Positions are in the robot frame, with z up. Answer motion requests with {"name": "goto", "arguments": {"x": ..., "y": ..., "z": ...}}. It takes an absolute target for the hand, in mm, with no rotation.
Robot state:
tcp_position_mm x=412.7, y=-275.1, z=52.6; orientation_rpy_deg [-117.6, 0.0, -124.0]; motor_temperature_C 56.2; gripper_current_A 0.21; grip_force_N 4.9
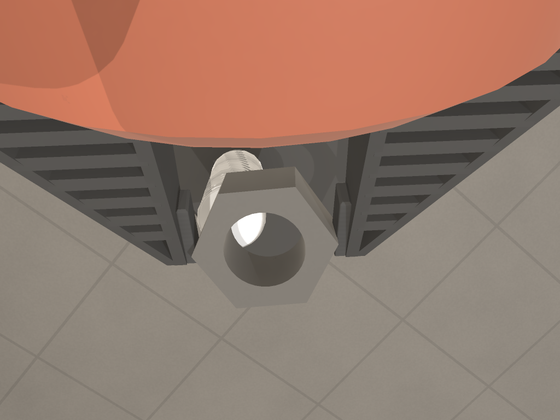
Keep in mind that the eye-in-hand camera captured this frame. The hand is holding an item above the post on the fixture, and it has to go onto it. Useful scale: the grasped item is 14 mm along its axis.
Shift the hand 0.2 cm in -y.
{"name": "goto", "arguments": {"x": 412.7, "y": -277.1, "z": 52.6}}
